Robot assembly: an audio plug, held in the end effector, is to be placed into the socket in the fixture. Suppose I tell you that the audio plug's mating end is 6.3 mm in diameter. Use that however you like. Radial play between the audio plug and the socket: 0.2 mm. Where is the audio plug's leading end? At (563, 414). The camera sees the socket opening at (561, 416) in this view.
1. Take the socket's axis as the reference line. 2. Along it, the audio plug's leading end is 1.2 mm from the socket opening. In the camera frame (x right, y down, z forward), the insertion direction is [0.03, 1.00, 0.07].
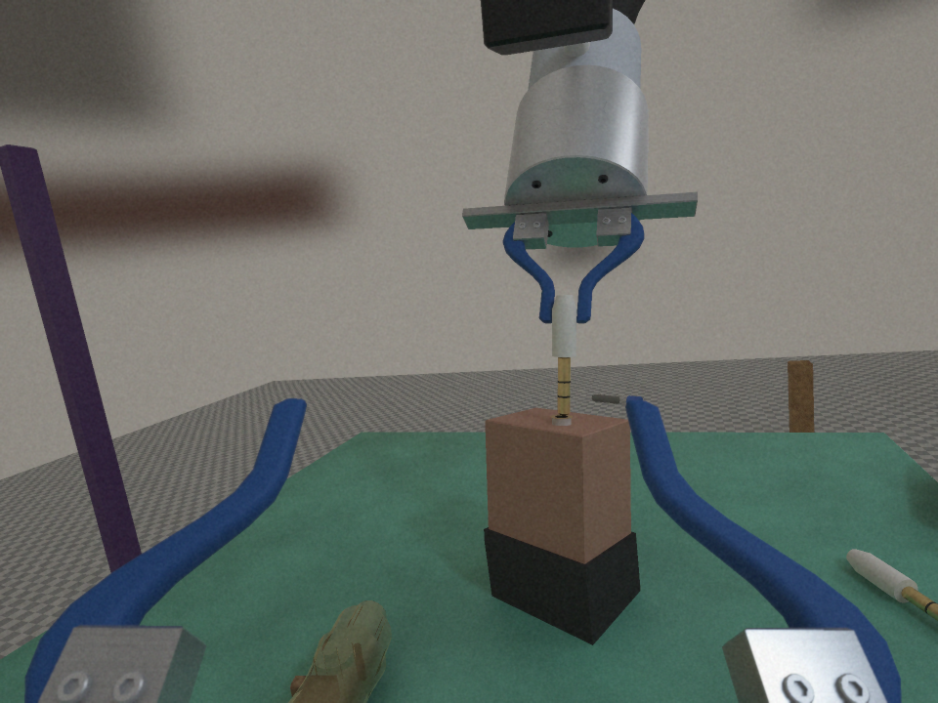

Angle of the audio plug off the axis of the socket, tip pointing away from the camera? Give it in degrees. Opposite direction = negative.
1.4
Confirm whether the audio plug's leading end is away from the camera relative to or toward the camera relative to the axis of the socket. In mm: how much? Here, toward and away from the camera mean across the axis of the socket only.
Unclear from this view: somewhere between 6 mm toward and 5 mm away. A closer look or another angle would help.
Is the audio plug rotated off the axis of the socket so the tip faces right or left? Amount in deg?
left, 1.4 deg
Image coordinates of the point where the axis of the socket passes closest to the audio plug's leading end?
(561, 414)
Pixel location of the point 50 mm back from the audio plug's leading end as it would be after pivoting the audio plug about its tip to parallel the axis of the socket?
(561, 316)
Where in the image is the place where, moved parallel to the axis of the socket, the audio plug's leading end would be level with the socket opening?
(563, 416)
